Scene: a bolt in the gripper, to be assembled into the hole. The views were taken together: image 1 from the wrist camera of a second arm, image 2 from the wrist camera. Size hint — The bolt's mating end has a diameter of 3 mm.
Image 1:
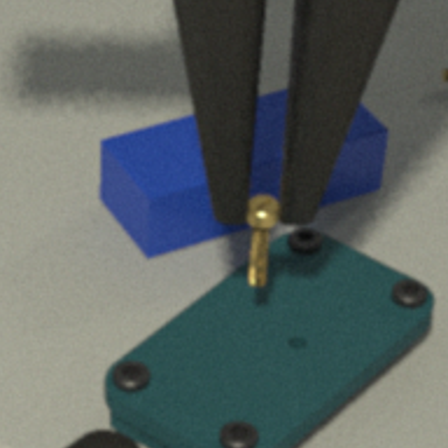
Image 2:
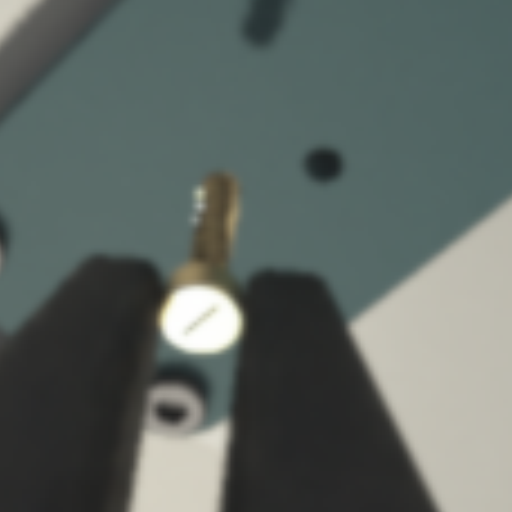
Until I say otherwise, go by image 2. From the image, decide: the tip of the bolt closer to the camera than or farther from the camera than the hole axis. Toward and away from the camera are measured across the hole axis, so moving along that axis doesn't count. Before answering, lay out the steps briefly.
Image 2: tip at x=221, y=186, hole at x=323, y=165
Image 1: tip at x=257, y=281, hole at x=297, y=343
Let g be the gap along the axis, d the offset away from image 2's camera, and s the offset to the right in image 2
s ≈ -8.1 mm
In image 2 it looks 1.9 mm out along the axis: 0.51 g + 0.86 d + 0.05 s = 1.9
In image 1 it looks 10.0 mm out along the axis: 0.78 g - 0.63 d + 0.08 s = 10.0
Solving: g = 10.7 mm, d = -3.7 mm
Answer: closer
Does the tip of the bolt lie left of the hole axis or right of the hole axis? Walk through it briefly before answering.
Tip at x=221, y=186, hole at x=323, y=165
Gap along the axis ≈ 10.8 mm
Pushed straight in, it lands at x=230, y=117
Its miss has a component of 96.6 px left
Scale that way ≈ 11.96 px/mm
Offset = 96.6 / 11.96 = 8.1 mm
Answer: left
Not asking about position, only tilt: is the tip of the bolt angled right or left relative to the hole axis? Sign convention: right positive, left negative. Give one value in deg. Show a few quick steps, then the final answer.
Tip at x=221, y=186
10 mm back along its center line: x=209, y=262
If it were straight, that would be at x=210, y=259
The difference has a component of 1.4 px left
At about 13.87 px/mm, that's 1.4 / 13.87 = 0.1 mm
Its back end leans asin(0.1 / 10) = 1° that way, so its tip points right
Answer: 1
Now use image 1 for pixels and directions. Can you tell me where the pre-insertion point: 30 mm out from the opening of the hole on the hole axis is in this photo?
x=313, y=204
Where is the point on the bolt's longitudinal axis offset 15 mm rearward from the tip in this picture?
x=262, y=213
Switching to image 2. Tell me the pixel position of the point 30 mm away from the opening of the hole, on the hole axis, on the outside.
x=314, y=390
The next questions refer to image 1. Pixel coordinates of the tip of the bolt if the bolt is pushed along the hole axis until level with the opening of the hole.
x=252, y=329
